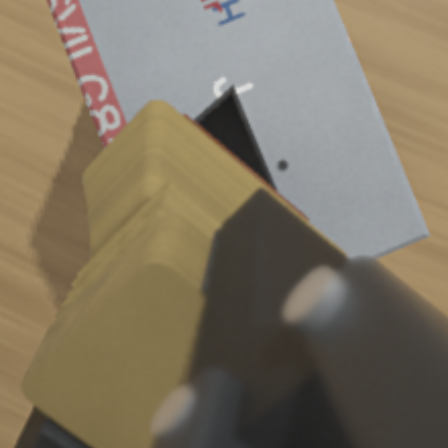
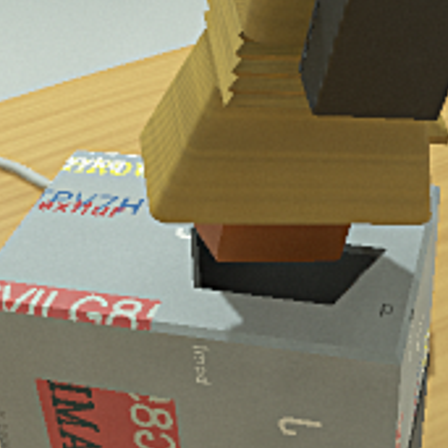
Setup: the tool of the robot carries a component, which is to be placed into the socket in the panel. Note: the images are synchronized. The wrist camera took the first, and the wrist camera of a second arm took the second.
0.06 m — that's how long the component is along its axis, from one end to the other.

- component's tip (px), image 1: (223, 189)
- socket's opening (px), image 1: (226, 187)
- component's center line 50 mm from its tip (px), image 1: (185, 350)
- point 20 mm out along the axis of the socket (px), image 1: (218, 204)
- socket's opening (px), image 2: (275, 265)
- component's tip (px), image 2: (270, 232)
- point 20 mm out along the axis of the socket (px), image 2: (271, 162)
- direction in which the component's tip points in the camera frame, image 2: [-0.15, 0.60, 0.78]
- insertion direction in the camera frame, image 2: [0.06, 0.76, 0.65]
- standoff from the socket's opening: 0.0066 m
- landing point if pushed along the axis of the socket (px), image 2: (271, 264)
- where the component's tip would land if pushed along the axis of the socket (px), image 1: (226, 184)
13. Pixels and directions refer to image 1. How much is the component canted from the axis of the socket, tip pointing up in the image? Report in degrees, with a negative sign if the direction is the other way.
17
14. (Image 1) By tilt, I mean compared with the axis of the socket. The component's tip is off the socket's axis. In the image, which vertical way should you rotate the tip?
Down
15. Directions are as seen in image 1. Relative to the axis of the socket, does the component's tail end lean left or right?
left
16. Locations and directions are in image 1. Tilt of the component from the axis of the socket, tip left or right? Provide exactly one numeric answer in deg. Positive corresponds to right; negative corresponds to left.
2
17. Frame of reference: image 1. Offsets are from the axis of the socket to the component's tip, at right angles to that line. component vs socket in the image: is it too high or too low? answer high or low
high
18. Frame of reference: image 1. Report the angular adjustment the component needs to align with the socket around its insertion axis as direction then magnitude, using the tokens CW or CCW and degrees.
CW 25
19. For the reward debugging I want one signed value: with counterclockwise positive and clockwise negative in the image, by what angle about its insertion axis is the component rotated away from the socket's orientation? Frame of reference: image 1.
25°
